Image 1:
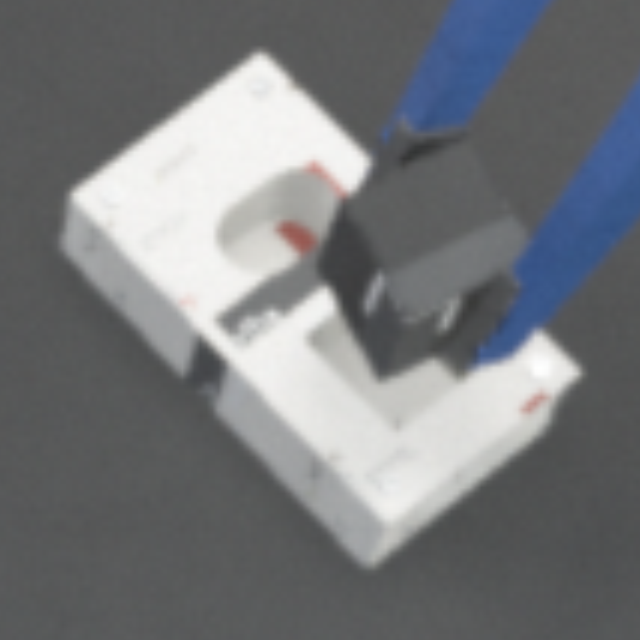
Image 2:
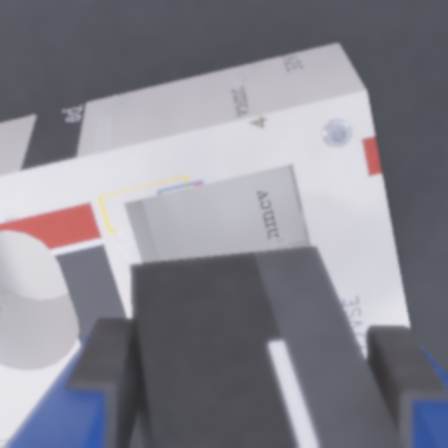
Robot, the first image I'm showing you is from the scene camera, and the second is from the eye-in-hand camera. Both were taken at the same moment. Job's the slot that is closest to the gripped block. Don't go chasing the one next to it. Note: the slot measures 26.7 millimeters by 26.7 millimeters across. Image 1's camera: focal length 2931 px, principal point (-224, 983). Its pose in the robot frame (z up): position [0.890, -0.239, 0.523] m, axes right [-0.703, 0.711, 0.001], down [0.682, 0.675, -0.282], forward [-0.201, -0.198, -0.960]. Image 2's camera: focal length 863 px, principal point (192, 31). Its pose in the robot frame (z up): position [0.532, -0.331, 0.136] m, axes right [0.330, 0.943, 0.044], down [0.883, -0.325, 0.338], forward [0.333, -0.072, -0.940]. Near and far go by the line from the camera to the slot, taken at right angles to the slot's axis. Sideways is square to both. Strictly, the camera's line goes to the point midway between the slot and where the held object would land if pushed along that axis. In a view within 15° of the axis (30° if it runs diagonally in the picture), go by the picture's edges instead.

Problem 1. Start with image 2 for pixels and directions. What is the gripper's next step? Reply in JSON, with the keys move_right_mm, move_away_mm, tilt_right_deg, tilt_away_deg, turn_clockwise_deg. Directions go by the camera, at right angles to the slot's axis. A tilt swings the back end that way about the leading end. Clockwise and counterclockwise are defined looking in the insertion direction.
{"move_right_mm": 2.1, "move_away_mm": -0.4, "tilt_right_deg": -6, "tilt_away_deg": -7, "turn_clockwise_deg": -13}
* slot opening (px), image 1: (399, 344)
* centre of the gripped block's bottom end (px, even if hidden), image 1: (407, 297)
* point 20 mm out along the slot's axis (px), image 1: (421, 291)
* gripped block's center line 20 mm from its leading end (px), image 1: (425, 257)
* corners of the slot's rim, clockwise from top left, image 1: (300, 336), (403, 257), (498, 353), (395, 434)
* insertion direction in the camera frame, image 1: [0.00, 0.28, 0.96]
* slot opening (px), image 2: (226, 255)
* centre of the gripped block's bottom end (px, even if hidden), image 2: (220, 320)
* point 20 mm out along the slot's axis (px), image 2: (238, 340)
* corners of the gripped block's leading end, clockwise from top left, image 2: (135, 263), (308, 247), (296, 371), (138, 390)
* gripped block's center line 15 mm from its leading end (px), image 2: (242, 408)
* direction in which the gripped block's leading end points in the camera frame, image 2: [-0.16, -0.44, 0.89]
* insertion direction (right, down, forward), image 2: [-0.04, -0.34, 0.94]
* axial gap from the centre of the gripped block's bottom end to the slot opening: 1.50 cm
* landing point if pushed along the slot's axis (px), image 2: (213, 258)
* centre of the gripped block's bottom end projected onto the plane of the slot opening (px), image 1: (391, 337)
